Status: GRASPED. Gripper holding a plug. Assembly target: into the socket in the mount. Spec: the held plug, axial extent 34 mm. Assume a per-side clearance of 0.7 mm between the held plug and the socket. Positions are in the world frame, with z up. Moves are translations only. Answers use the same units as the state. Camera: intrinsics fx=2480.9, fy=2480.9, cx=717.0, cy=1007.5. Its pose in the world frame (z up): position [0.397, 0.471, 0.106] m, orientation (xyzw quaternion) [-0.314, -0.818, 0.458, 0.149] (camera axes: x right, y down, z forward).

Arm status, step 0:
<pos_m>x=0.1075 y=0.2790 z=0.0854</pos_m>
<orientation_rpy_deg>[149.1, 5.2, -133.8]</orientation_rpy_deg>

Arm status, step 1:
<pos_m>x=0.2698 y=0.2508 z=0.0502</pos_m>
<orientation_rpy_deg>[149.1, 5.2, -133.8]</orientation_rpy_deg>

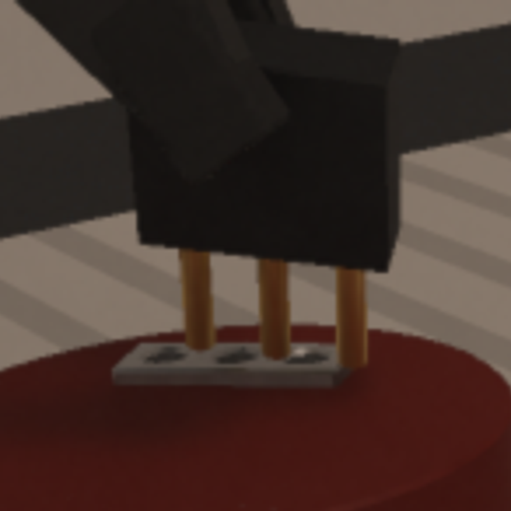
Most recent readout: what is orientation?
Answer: [149.1, 5.2, -133.8]
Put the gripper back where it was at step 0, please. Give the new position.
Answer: x=0.1075 y=0.2790 z=0.0854
